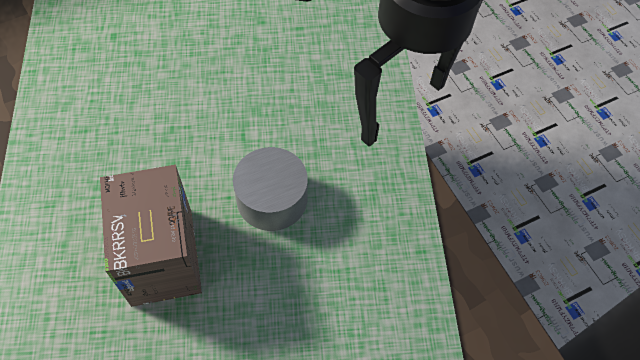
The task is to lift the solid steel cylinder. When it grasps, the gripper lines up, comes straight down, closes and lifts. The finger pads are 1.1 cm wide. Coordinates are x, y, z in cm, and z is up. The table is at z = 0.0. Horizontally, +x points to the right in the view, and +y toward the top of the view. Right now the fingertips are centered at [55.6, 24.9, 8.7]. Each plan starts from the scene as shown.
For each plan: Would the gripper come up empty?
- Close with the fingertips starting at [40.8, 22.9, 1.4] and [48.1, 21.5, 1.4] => No
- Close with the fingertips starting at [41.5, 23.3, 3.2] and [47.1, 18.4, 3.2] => No
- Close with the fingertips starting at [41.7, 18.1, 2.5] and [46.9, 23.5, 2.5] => No
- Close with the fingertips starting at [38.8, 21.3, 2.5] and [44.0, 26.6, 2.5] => Yes
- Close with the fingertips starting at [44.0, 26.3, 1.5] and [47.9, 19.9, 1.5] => Yes
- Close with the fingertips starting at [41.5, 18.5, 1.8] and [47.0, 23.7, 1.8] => No
